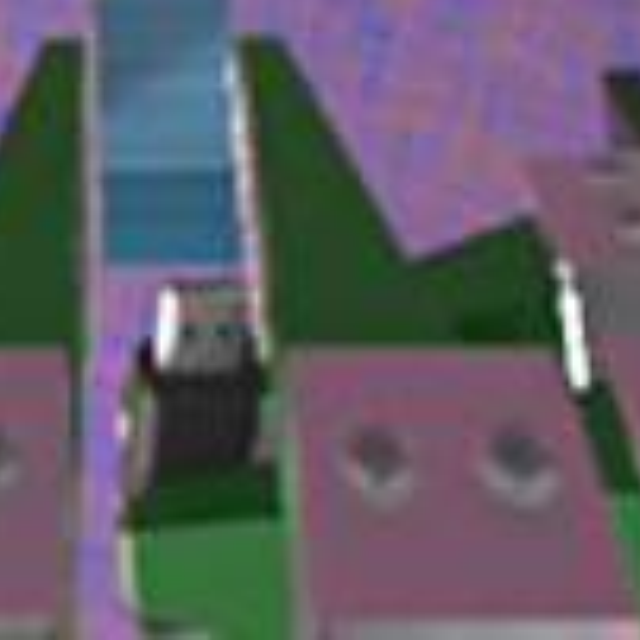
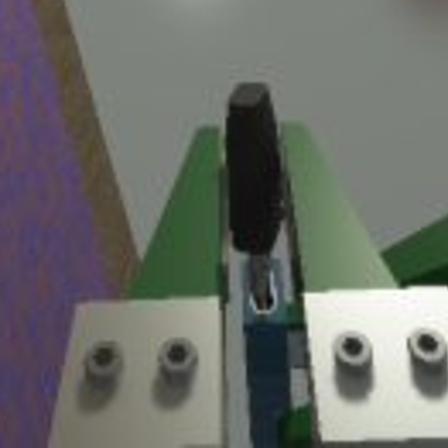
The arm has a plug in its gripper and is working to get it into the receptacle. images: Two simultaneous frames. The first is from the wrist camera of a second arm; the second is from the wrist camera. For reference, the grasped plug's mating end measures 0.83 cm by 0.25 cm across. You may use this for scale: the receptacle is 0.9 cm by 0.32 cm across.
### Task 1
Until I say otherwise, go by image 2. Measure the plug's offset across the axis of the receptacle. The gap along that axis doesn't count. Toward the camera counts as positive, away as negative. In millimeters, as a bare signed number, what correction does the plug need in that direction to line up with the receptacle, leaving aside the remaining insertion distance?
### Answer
-3
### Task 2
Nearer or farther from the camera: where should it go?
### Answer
farther
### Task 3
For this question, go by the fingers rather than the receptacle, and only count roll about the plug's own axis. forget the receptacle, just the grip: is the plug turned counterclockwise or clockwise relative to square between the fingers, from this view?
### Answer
clockwise
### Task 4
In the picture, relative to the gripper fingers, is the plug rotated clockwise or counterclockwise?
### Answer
It's rotated clockwise.
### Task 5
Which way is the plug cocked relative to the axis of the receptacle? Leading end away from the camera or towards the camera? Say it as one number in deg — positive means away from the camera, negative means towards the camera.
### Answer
-9
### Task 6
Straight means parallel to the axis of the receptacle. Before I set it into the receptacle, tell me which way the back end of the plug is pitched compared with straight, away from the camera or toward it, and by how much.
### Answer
Away from the camera by 9°
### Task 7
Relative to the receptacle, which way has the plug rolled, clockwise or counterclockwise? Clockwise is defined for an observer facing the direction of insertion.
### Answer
Clockwise
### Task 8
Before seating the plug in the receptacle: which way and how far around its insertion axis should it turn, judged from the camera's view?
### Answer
counterclockwise 15°
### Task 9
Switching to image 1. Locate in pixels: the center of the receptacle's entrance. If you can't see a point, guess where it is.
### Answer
(170, 241)
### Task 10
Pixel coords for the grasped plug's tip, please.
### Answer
(206, 285)
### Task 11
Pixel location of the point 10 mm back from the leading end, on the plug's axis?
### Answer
(195, 396)
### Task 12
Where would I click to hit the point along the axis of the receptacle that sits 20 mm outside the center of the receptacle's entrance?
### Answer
(180, 467)
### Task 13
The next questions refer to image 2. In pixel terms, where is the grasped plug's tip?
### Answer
(261, 281)
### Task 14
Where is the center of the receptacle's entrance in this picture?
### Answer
(262, 289)
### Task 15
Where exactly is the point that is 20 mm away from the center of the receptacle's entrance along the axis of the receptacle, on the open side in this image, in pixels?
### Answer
(255, 169)
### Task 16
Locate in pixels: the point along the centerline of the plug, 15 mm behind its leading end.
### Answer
(254, 180)
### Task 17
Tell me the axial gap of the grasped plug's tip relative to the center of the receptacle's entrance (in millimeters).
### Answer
4
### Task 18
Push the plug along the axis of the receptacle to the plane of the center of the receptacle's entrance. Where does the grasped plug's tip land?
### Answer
(263, 306)
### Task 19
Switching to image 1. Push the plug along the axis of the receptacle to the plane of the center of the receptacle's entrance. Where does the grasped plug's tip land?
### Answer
(204, 240)
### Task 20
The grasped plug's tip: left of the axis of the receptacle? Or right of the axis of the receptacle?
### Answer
Right
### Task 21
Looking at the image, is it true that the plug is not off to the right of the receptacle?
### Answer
No
